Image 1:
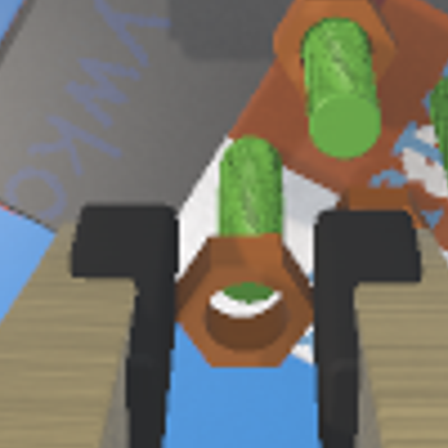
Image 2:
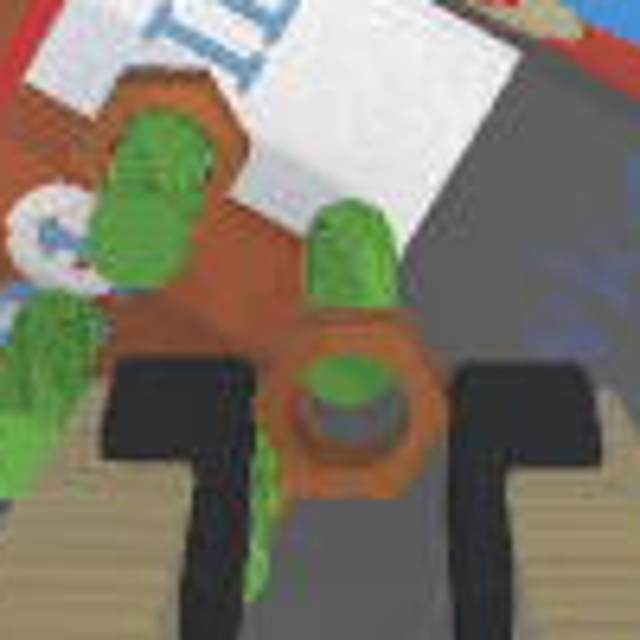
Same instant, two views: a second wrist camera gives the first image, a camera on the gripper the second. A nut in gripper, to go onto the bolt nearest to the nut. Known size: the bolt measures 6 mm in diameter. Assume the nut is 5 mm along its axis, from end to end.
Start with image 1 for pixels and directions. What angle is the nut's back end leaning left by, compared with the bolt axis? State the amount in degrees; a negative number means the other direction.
-4
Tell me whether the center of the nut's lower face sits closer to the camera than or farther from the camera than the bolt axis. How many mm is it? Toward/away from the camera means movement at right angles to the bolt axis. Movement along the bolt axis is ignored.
0.7 mm closer
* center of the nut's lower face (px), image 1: [243, 282]
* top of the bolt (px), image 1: [249, 274]
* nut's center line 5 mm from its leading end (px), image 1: [246, 317]
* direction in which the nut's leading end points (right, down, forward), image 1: [-0.04, -0.33, 0.94]
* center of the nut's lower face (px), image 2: [355, 388]
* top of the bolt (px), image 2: [346, 359]
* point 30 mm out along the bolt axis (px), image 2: [340, 584]
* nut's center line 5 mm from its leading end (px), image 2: [348, 412]
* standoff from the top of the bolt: 2.8 mm
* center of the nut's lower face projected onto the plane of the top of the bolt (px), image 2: [355, 370]
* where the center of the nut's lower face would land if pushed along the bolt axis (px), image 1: [243, 266]
